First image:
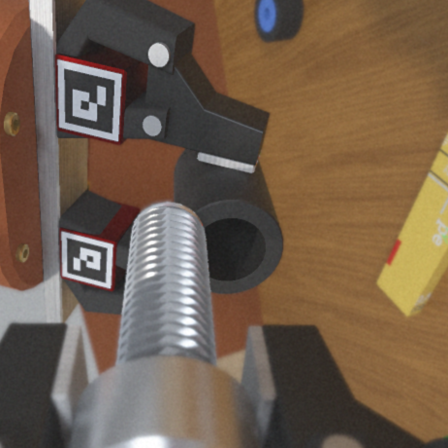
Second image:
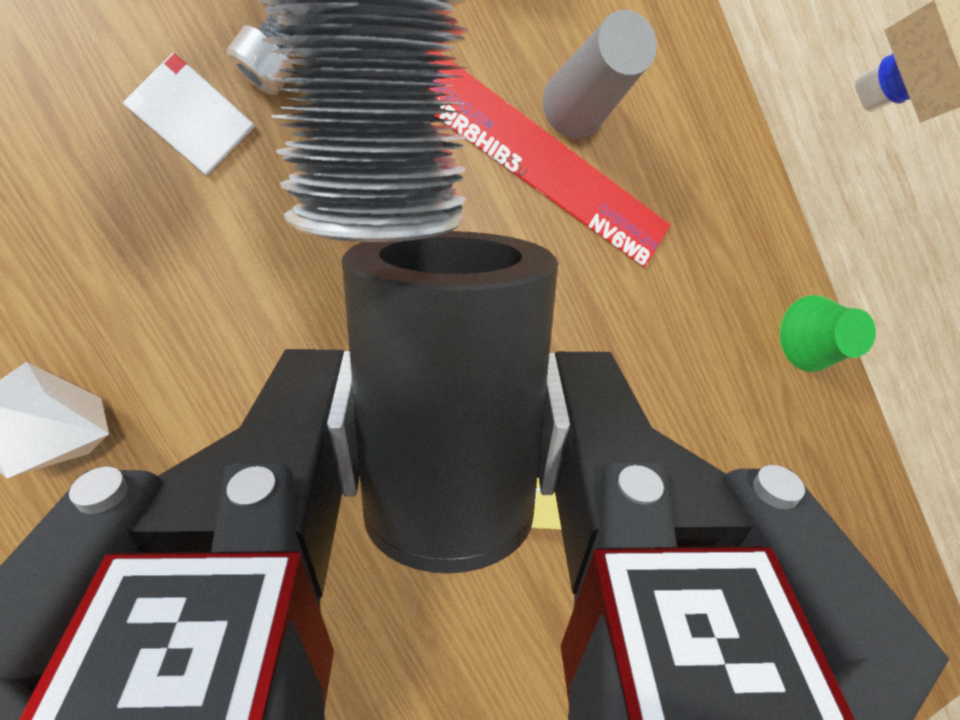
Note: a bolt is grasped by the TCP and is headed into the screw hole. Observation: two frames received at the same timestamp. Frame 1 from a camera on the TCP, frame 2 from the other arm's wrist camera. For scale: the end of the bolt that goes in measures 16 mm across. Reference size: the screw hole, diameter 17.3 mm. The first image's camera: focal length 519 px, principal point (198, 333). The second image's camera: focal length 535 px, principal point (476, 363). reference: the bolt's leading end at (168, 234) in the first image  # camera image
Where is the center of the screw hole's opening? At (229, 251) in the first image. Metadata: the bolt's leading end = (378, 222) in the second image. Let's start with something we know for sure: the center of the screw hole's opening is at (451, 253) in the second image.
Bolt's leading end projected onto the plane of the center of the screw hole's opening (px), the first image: (168, 218)
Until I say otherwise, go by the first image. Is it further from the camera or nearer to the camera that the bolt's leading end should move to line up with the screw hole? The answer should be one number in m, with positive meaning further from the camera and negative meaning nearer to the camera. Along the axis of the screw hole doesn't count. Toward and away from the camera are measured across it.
0.010
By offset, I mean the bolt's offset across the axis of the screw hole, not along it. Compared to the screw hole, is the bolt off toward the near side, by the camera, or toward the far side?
Toward the near side, 10 mm.
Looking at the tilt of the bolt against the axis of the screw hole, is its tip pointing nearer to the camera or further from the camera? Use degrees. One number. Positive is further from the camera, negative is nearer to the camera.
0
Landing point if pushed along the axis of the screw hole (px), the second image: (381, 292)
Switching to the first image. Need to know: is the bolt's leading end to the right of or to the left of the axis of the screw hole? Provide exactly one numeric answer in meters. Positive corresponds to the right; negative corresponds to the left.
-0.013
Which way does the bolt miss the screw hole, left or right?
left
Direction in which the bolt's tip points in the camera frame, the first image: [-0.04, -0.65, 0.75]
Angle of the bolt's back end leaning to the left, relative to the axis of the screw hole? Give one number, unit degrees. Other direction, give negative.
0
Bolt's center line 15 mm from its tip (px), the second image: (367, 25)
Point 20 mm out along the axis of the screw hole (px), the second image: (452, 64)
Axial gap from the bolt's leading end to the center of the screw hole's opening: 0.007 m
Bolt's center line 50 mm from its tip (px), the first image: (166, 415)
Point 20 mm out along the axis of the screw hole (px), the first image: (237, 303)
